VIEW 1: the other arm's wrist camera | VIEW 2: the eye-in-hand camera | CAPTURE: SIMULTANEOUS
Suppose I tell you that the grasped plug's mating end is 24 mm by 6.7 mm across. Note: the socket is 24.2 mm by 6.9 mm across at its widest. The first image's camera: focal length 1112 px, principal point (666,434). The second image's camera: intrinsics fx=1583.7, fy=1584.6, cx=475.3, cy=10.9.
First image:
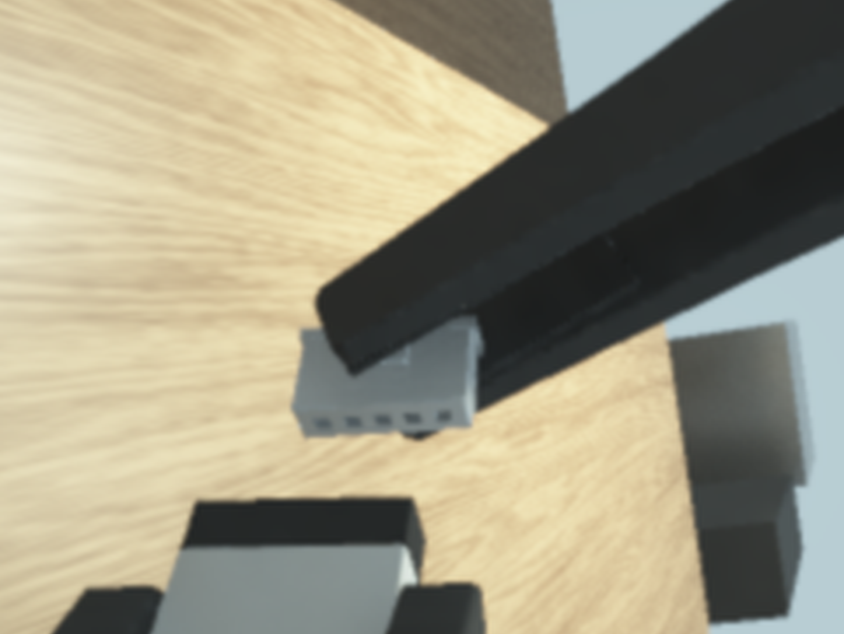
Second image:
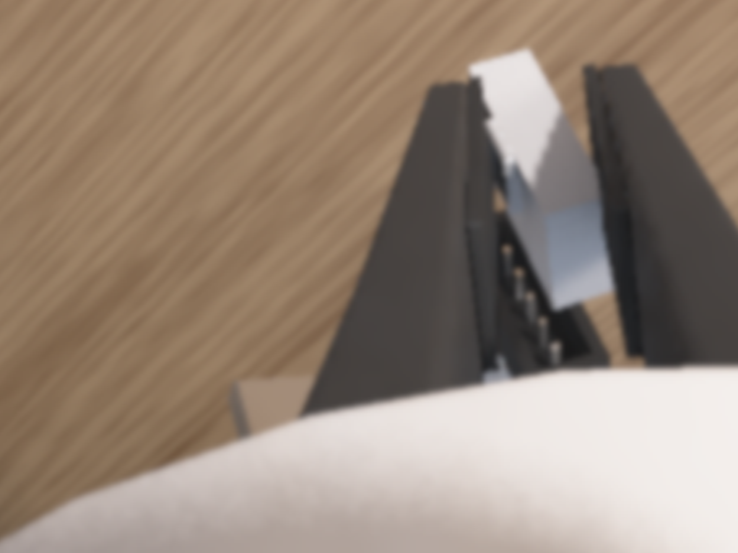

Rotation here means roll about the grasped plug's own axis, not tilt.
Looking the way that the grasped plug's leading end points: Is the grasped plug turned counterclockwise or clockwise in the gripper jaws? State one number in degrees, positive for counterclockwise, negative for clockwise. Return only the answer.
+15
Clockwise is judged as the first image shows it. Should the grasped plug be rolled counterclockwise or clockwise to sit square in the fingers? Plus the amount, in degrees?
Counterclockwise, 15°
